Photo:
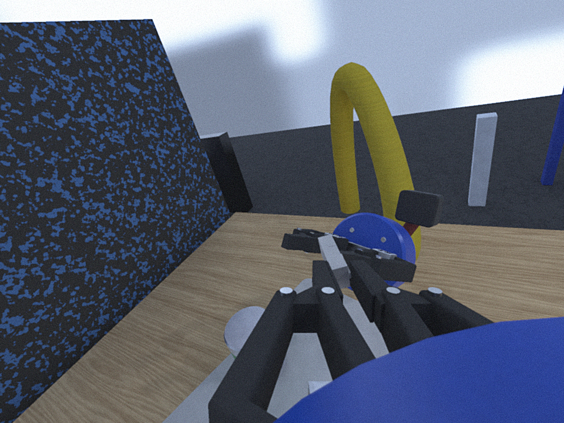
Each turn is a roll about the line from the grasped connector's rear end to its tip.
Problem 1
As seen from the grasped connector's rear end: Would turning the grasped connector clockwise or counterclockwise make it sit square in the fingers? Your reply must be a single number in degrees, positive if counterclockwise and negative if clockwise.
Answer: -14
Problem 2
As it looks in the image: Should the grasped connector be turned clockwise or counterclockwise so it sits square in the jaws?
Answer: clockwise
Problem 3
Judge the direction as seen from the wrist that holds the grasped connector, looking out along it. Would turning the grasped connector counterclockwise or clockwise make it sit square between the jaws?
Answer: clockwise
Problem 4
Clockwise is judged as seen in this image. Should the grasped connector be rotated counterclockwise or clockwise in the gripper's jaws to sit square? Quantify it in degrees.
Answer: 14 deg clockwise
